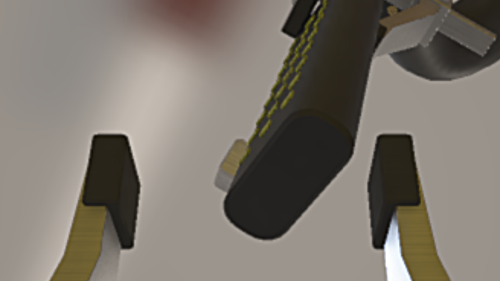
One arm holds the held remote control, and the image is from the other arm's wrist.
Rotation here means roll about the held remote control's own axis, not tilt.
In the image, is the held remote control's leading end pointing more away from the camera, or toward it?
toward

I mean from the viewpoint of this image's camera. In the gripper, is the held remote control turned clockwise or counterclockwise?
clockwise
